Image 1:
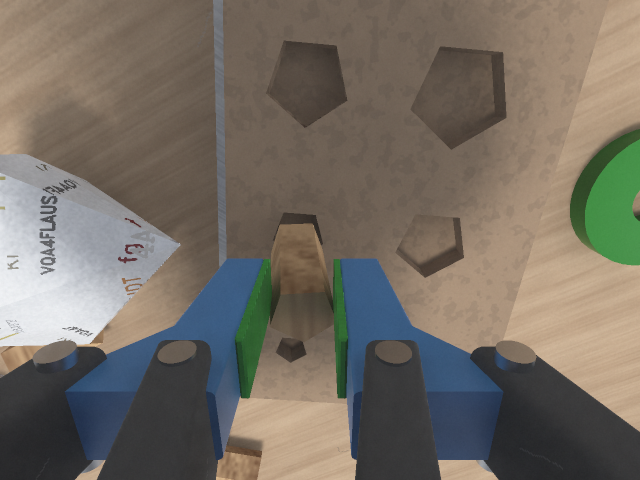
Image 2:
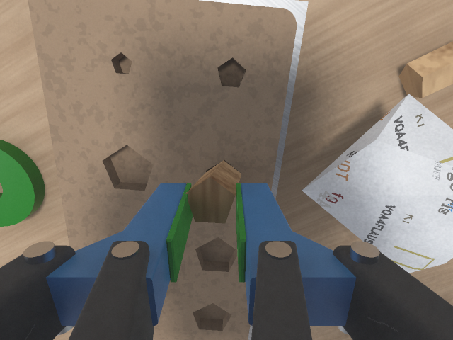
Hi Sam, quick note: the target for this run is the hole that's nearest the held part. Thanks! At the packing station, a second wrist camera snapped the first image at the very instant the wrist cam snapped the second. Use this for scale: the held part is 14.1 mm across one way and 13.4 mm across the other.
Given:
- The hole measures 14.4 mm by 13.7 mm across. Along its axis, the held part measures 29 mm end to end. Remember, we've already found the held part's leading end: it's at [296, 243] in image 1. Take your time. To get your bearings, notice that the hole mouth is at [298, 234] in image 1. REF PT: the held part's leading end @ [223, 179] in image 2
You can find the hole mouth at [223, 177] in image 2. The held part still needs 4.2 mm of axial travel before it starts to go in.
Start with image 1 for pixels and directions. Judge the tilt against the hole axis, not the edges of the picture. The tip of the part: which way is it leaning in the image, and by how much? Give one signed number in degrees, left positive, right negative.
8°
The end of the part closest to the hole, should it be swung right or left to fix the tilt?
It should be swung right.
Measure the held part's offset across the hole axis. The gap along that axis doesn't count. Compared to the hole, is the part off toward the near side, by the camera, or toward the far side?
Toward the far side, 1.1 mm.
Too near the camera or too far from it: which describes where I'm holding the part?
Too far from it.
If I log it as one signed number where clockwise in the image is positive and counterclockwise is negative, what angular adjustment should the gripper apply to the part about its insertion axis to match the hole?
5°
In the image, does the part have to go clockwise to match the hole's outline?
Yes.
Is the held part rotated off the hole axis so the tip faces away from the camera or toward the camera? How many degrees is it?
toward, 8°
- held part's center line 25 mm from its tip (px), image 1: [302, 302]
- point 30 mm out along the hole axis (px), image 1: [289, 283]
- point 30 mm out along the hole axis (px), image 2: [221, 215]
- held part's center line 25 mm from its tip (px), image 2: [212, 198]
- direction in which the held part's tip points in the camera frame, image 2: [0.11, -0.21, 0.97]
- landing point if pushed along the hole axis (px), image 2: [223, 174]
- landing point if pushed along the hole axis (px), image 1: [297, 238]
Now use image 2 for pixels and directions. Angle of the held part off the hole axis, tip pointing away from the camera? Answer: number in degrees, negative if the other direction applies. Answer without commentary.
+9
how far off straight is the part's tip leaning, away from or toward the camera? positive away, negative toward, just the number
+9°
